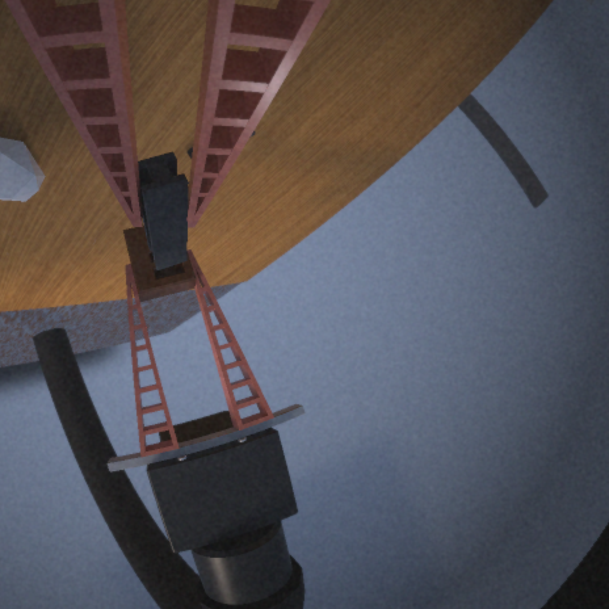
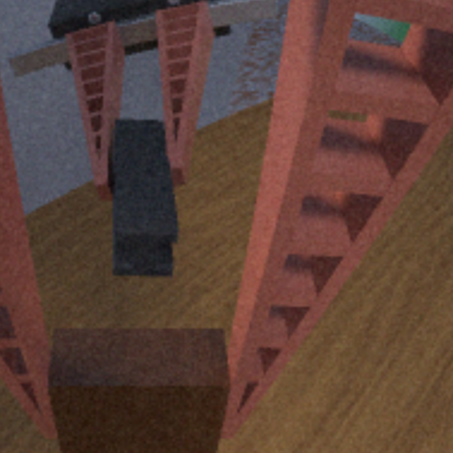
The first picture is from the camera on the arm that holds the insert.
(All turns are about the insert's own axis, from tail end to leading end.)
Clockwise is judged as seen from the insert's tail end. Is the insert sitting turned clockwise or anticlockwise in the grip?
Anticlockwise

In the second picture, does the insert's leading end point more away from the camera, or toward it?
Toward
